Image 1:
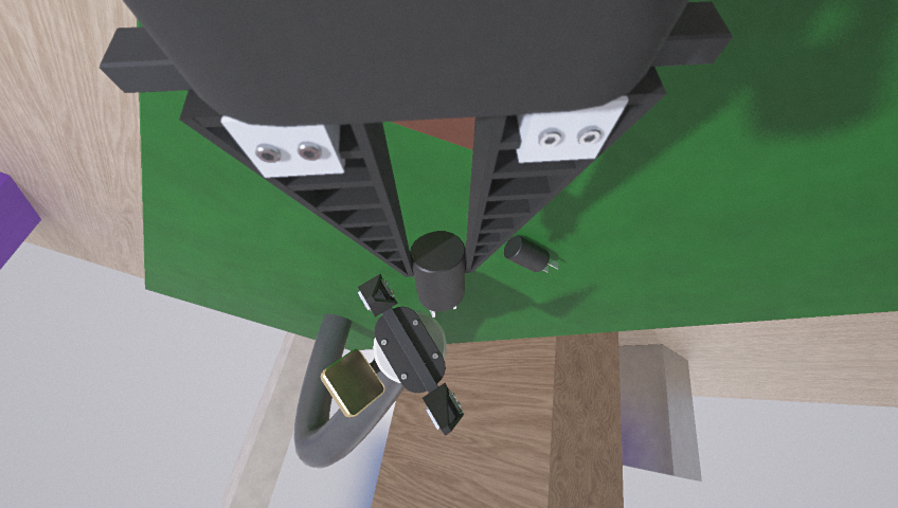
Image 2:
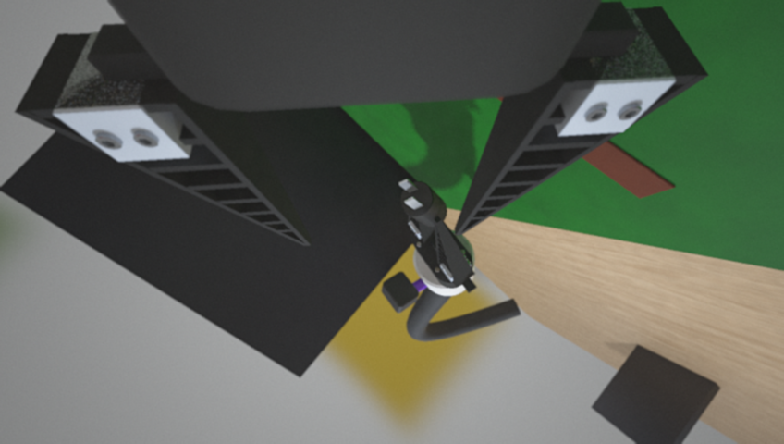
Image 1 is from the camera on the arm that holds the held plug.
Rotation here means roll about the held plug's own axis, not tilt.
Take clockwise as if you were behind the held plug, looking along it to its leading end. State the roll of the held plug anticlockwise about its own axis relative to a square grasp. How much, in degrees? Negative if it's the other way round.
+19

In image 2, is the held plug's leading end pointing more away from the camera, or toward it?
Toward

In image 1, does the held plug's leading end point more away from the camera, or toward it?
Away
